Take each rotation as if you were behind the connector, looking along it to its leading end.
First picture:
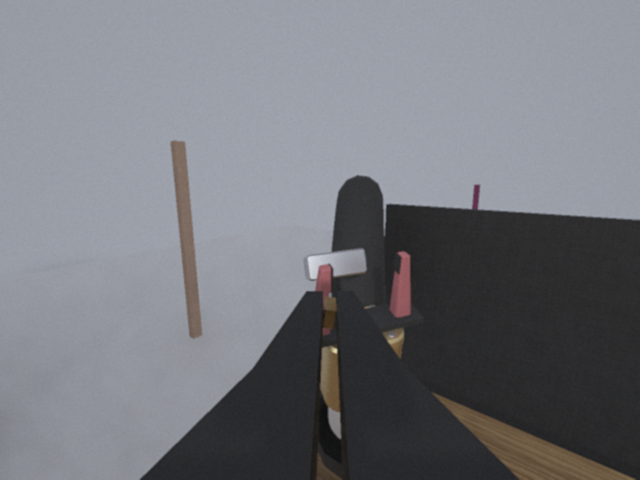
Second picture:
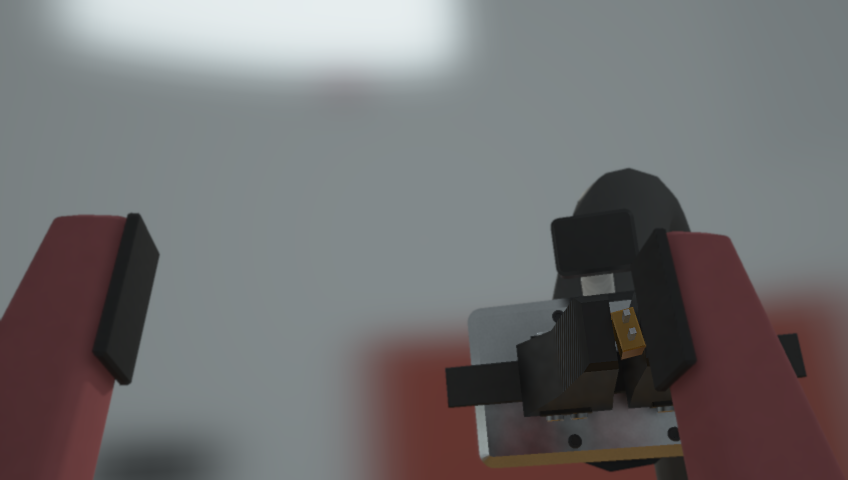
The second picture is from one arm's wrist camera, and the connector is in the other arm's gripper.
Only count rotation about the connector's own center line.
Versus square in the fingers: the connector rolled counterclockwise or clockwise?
clockwise
